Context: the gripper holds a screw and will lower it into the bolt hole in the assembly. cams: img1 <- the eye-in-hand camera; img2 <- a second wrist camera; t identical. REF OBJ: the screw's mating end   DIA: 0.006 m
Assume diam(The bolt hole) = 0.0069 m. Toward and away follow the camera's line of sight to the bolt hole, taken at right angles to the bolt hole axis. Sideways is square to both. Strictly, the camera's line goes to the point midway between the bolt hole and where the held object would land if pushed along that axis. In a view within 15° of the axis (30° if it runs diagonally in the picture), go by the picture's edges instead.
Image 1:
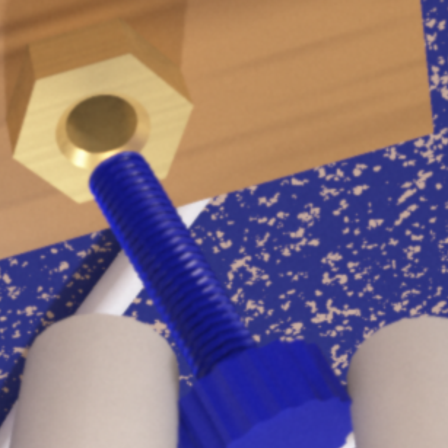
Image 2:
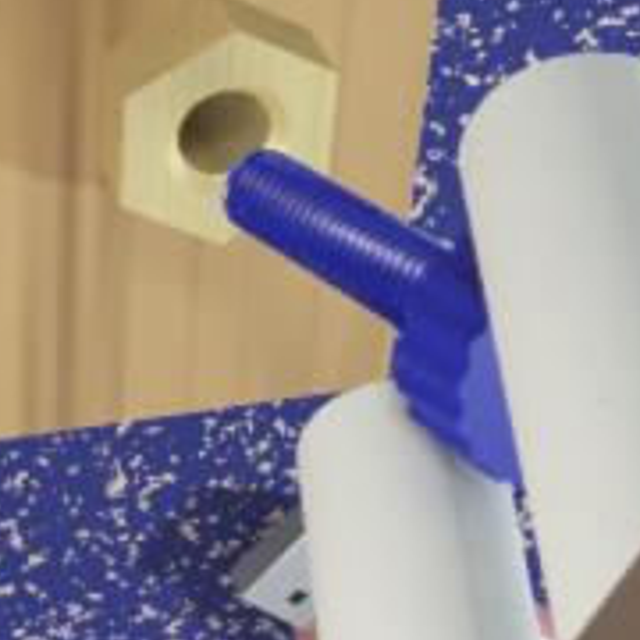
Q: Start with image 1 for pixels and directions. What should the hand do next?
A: Swing the screw's rear end 12° left and 14° closer to the camera, pivoting on its leading end. Then push it straight in.
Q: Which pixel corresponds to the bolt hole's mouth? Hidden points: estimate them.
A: [103, 131]
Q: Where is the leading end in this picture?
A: [116, 172]
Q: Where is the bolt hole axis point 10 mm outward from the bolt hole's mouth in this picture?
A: [121, 197]
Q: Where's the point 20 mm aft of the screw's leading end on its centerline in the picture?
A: [214, 340]
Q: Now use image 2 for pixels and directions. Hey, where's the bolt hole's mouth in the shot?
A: [228, 140]
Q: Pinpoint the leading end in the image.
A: [257, 188]
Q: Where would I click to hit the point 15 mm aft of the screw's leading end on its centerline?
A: [387, 265]
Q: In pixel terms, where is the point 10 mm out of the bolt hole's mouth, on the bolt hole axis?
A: [273, 220]
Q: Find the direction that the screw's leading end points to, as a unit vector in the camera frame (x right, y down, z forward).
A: [-0.44, -0.35, 0.83]
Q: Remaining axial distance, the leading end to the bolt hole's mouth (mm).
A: 6.4 mm
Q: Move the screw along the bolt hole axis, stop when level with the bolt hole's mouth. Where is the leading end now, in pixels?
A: [229, 138]
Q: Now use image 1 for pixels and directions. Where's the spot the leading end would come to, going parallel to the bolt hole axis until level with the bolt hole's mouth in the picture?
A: [105, 131]
